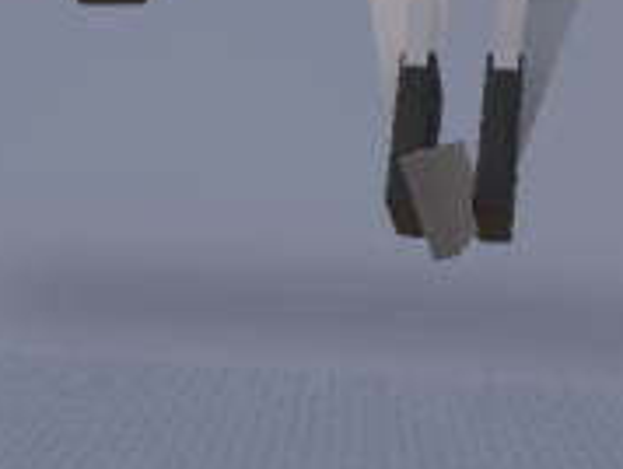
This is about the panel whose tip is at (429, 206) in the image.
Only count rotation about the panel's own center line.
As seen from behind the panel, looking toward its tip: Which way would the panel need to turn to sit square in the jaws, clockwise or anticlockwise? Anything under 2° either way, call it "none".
anticlockwise
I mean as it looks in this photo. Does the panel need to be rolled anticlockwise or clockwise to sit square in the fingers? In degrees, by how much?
clockwise, 22.2°
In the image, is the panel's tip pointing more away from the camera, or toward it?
toward
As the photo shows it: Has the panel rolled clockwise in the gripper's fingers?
no
